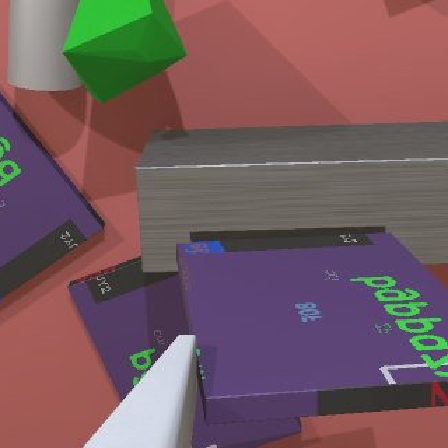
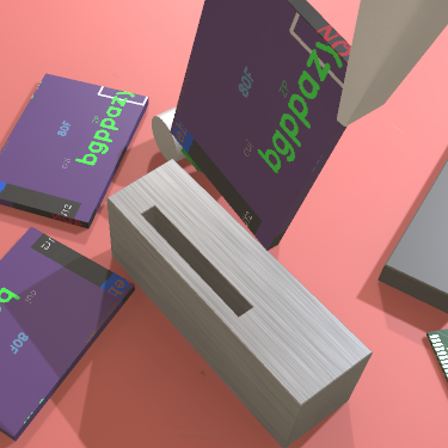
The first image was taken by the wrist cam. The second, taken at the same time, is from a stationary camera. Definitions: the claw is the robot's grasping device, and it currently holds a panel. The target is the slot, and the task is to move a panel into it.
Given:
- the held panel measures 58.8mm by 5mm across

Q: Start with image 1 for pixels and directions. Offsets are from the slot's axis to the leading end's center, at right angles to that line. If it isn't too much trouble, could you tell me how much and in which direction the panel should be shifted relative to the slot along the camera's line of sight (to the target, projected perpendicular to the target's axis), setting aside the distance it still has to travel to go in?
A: 12 mm away from the camera
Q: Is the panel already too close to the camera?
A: Yes
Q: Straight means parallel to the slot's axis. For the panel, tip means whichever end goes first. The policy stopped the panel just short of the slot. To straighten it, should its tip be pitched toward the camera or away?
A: Its tip should be pitched toward the camera.
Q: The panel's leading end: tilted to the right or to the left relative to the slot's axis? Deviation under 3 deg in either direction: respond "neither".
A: left
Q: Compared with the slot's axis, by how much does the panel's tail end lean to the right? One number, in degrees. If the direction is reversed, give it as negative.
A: +9
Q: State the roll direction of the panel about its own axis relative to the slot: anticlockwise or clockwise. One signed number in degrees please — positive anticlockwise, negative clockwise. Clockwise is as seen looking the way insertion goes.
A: -2
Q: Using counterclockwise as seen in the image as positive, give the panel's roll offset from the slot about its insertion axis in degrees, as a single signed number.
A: -2
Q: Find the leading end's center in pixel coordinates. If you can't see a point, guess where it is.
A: (285, 246)
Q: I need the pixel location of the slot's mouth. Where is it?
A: (288, 240)
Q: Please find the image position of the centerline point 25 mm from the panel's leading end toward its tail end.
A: (303, 278)
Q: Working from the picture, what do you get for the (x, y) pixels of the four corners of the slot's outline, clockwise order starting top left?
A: (190, 232), (385, 226), (385, 247), (191, 253)
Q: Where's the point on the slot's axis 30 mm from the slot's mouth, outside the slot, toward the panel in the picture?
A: (290, 281)
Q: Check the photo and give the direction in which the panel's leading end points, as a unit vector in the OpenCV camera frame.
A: [-0.15, -0.16, 0.98]
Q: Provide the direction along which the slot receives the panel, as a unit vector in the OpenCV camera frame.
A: [0.01, -0.24, 0.97]
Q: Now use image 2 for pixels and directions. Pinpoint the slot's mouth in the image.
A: (194, 258)
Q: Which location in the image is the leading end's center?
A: (222, 186)
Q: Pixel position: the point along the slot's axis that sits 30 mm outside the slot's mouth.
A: (197, 211)
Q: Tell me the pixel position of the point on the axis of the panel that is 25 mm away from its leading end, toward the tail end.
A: (239, 144)
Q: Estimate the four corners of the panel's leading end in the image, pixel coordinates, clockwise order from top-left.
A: (169, 132), (180, 126), (277, 245), (266, 251)
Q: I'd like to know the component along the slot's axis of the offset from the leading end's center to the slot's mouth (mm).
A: 34 mm
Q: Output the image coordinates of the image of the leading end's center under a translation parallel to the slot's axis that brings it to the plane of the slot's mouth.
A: (216, 240)
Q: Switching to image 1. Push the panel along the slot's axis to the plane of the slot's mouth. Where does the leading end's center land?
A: (282, 203)
